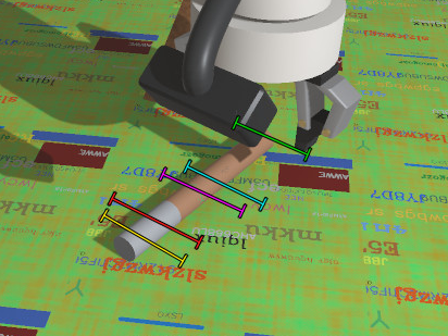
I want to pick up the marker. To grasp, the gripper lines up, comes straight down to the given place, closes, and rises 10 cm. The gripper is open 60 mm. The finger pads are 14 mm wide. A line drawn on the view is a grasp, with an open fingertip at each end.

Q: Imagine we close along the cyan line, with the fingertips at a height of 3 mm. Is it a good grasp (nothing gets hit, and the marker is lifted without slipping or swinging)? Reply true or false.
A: true
